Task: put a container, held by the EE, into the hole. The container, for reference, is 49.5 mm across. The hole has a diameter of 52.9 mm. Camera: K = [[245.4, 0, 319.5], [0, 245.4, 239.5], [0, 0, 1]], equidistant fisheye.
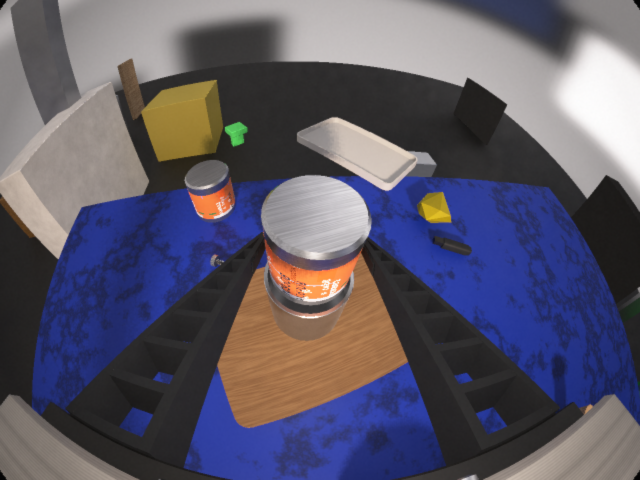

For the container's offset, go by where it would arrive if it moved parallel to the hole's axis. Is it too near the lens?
No

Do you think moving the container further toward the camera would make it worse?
No

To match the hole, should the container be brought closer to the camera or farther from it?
Closer
